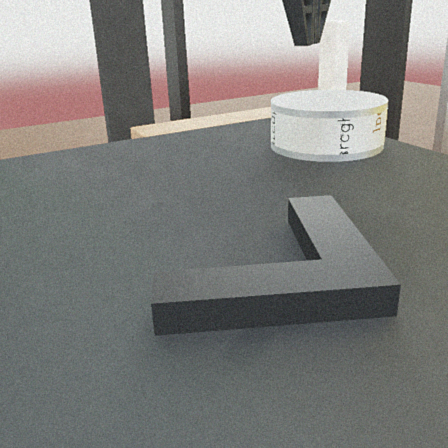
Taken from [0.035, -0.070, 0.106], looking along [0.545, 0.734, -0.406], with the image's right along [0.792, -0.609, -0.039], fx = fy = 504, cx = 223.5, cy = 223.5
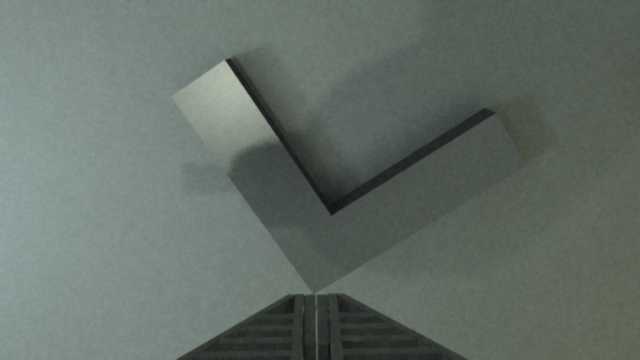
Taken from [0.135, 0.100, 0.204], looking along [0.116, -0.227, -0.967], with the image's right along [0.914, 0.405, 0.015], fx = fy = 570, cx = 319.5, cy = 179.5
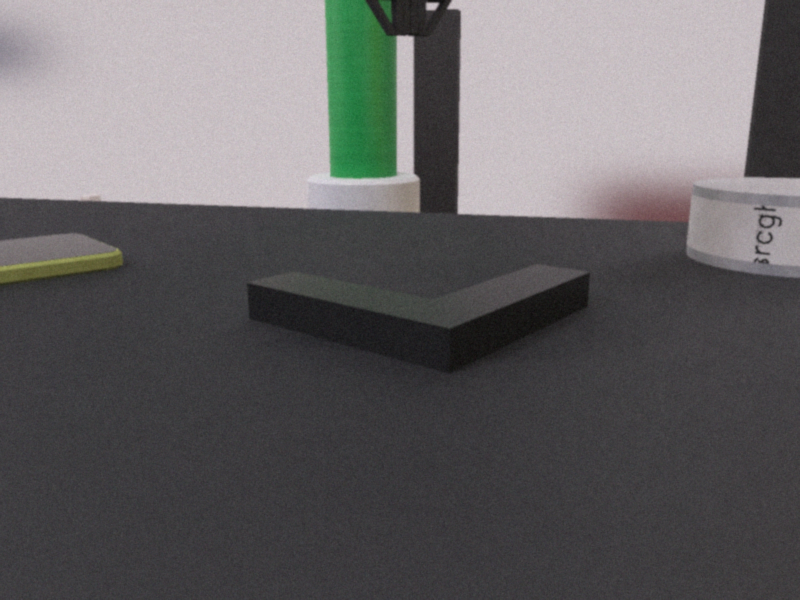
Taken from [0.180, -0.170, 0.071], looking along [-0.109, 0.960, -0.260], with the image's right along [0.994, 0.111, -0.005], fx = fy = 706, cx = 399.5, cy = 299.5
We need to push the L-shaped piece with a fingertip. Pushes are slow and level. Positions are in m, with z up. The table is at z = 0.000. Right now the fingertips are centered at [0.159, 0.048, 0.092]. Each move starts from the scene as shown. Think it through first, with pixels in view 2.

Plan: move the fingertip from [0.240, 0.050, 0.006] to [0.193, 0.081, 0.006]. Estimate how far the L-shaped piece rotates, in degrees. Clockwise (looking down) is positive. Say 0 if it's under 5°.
Center of mass: [338, 182]
Path: [515, 271] to [440, 149]
Looking along the push, its line passes 0.037 m right of the center of mass.
Pushing on the right turns it counterclockwise.
Answer: -21

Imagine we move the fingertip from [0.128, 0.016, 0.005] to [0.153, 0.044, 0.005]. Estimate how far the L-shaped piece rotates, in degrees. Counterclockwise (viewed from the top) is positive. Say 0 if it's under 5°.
Center of mass: [338, 182]
Path: [205, 237] to [297, 195]
Looking along the push, its line passes 0.001 m left of the center of mass.
That leaves almost no lever to turn it.
Answer: 0
